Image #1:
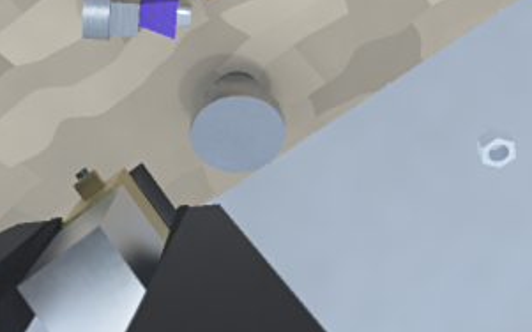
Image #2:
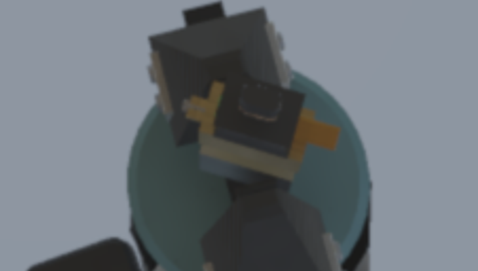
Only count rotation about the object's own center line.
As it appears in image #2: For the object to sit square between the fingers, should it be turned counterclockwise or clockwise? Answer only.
counterclockwise
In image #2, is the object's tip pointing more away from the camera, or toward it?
toward
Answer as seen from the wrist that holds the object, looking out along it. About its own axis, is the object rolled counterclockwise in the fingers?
yes
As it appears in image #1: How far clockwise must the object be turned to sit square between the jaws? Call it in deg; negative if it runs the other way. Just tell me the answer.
31
